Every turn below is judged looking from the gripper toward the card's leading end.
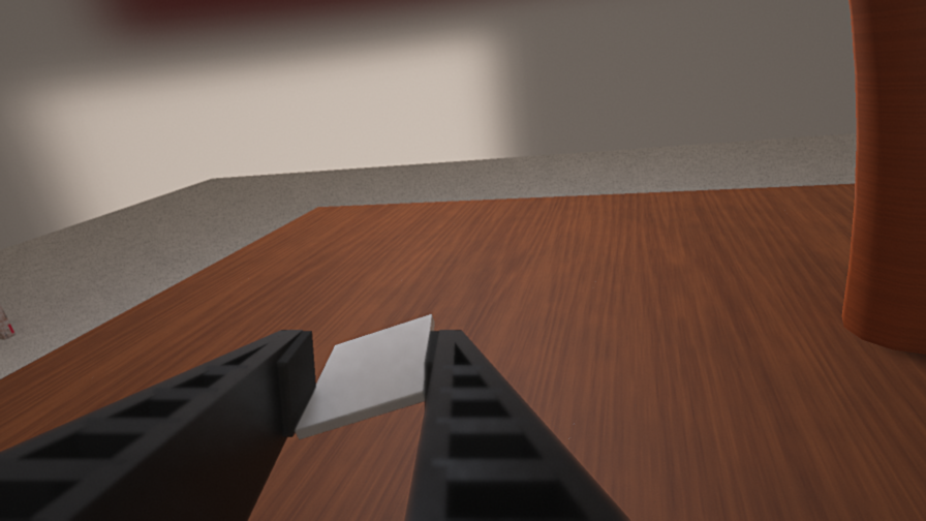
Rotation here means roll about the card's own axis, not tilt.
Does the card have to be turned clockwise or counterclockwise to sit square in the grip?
clockwise
